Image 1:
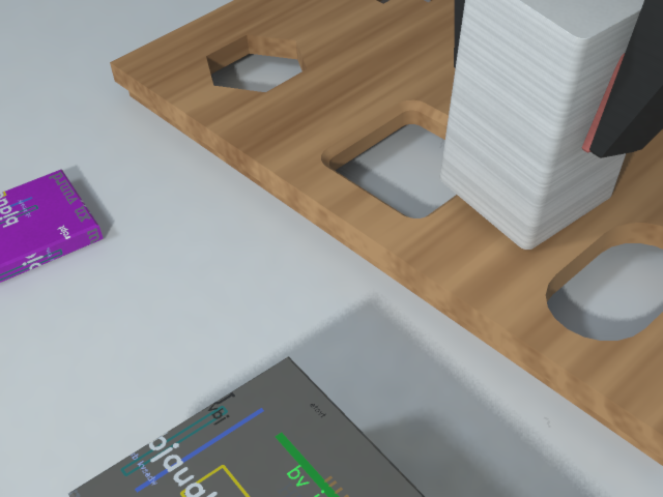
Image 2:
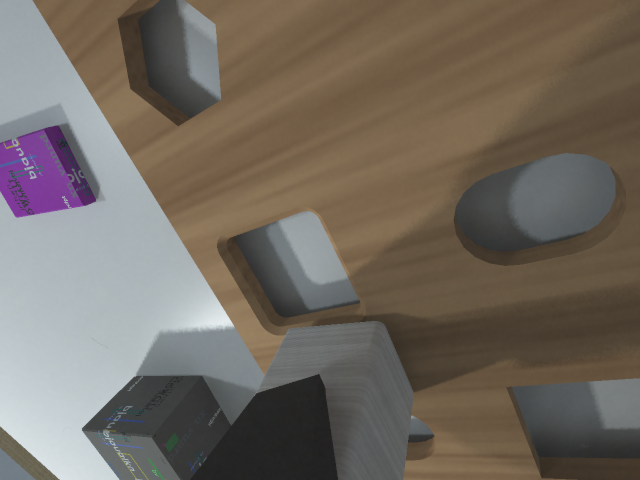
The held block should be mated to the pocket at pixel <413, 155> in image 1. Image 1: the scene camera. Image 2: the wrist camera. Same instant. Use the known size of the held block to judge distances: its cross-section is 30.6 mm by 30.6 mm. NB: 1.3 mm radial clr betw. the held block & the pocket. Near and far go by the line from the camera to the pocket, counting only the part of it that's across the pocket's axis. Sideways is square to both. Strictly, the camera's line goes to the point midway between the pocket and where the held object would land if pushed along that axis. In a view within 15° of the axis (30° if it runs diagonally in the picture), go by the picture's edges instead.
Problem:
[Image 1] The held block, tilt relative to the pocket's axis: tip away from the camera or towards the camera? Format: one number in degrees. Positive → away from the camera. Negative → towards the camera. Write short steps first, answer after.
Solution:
If it were straight, the held block would be seen about 50° from end-on
It's seen about 46° from end-on
Its rear end leans 50 - 46 = 4° towards the camera, so its tip points away from the camera
Answer: 4
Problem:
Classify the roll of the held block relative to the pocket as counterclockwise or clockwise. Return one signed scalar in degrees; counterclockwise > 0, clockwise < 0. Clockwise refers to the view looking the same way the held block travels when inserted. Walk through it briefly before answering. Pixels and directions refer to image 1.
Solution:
Across its tip, its midline runs from (481, 151) to (572, 222)
Matched to the pocket, that would run from (477, 153) to (576, 220)
So it's rolled about 5° clockwise
Answer: -5
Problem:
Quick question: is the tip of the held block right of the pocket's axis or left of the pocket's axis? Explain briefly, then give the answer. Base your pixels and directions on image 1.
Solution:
Tip at (525, 185), pocket at (413, 155)
Gap along the axis ≈ 2.7 mm
Pushed straight in, it lands at (524, 194)
Its miss has a component of 112.3 px right
Scale that way ≈ 4.02 px/mm
Offset = 112.3 / 4.02 = 27.9 mm
Answer: right
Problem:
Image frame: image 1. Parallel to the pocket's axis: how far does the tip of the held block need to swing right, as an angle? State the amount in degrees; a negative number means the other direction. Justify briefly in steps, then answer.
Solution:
Tip at (525, 185)
50 mm back along its center line: (567, 12)
If it were straight, that would be at (546, 1)
The difference has a component of 20.1 px right
At about 5.01 px/mm, that's 20.1 / 5.01 = 4.0 mm
Its rear end leans asin(4.0 / 50) = 5° that way, so its tip points left
Answer: 5
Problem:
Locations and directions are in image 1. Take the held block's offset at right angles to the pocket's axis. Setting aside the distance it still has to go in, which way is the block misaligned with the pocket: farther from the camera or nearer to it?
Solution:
Nearer
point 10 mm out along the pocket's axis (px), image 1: (414, 123)
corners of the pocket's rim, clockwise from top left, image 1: (323, 157), (411, 101), (505, 152), (417, 216)
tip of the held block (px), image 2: (350, 362)
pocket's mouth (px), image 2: (288, 278)
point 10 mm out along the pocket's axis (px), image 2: (273, 298)
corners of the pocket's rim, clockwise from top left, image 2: (218, 243), (310, 210), (362, 315), (270, 332)
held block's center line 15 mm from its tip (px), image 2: (336, 407)
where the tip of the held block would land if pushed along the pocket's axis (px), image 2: (352, 356)
